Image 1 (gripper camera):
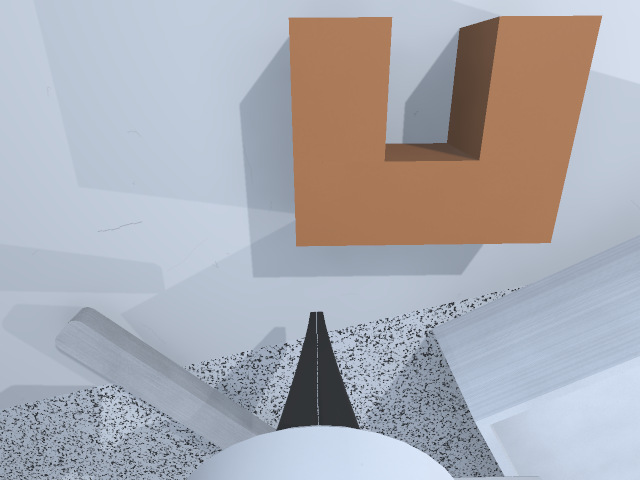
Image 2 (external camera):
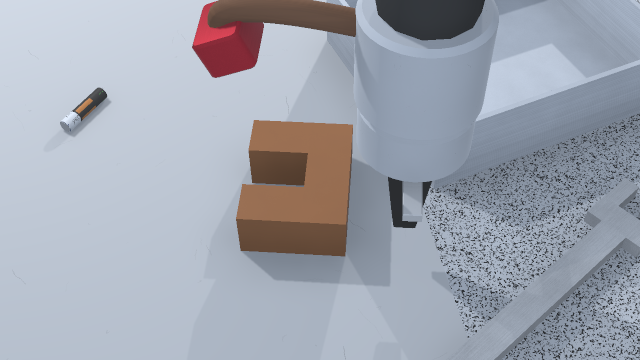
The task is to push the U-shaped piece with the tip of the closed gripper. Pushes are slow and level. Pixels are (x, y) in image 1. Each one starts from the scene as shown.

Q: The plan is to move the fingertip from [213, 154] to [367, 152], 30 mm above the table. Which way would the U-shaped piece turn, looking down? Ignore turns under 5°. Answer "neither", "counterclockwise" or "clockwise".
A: neither

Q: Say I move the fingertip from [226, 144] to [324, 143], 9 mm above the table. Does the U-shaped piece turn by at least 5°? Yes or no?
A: No

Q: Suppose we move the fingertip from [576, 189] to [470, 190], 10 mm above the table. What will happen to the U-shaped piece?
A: It slides, and turns clockwise by about 5° (seen from above).

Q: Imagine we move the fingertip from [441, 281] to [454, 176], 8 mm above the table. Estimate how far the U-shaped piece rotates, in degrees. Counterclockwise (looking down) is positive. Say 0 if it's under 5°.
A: 16

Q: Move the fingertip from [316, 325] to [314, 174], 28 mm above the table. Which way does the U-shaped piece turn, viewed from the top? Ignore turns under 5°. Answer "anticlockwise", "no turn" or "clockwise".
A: clockwise

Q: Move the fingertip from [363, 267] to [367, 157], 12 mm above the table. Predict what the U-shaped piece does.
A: It slides, and turns clockwise by about 25° (seen from above).
